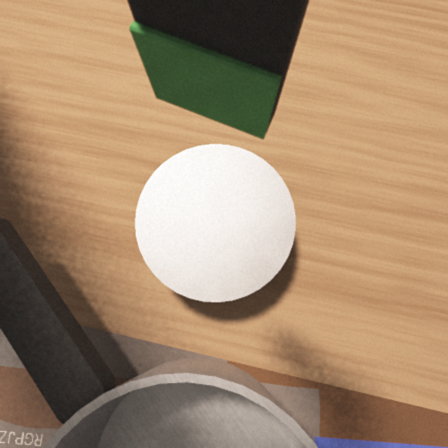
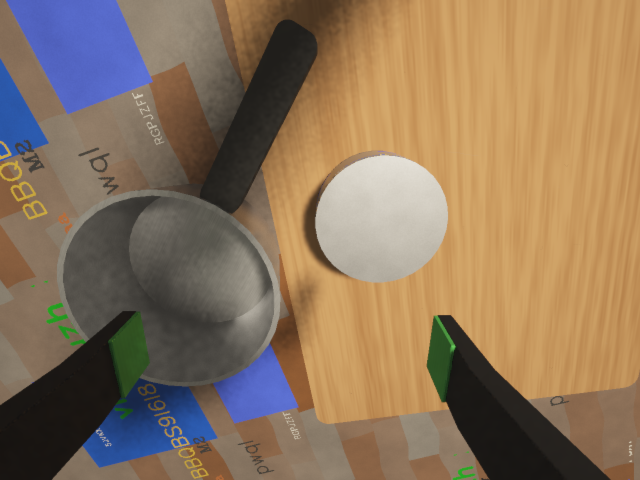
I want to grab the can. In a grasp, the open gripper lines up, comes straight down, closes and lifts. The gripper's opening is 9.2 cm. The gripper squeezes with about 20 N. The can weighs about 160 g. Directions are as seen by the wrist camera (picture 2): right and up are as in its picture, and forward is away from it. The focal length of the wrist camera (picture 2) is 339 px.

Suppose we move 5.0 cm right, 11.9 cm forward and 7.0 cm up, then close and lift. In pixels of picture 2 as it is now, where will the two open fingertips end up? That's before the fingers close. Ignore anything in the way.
(310, 183) and (447, 185)

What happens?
It's held firmly, and lifts cleanly.
